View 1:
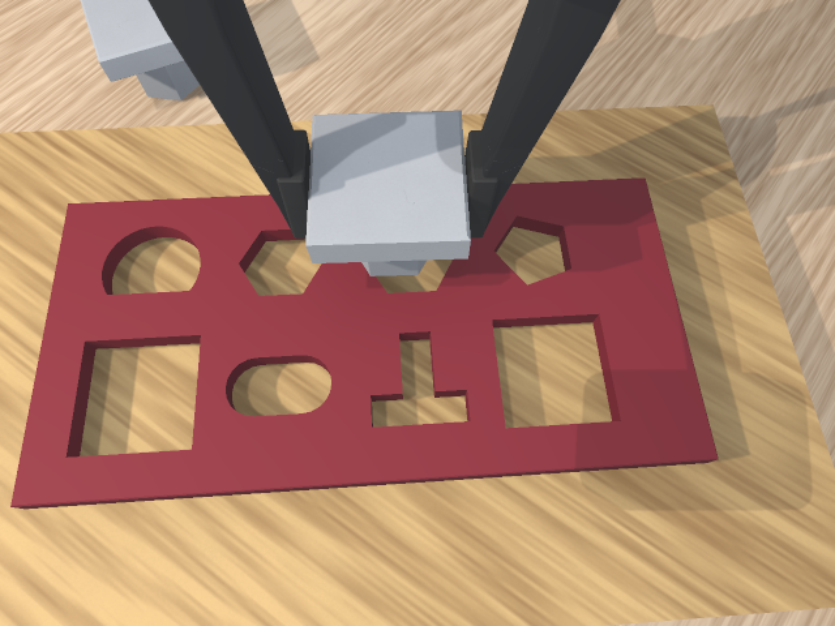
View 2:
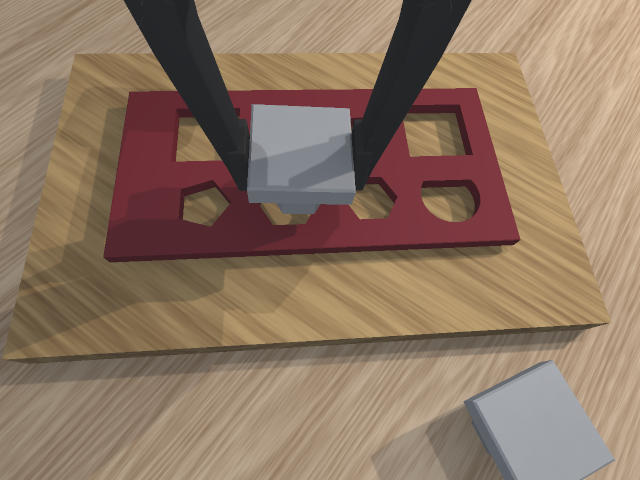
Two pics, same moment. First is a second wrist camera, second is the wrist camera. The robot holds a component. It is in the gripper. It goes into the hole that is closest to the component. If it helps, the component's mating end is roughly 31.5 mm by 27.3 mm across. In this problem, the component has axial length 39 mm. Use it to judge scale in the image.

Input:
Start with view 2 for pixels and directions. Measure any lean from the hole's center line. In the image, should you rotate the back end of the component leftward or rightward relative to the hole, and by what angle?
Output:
Leftward, 2°
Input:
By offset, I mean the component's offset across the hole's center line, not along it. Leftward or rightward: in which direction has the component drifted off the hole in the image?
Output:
Rightward
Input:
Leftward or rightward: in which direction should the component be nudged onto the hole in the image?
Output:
Leftward
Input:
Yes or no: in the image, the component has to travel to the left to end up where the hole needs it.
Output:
Yes
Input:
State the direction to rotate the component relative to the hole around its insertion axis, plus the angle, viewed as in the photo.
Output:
counterclockwise, 2°
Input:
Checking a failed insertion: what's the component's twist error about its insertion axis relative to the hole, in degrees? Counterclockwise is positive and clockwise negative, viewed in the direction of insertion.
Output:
-2°
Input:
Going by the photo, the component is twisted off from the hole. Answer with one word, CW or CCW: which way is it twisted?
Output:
CW
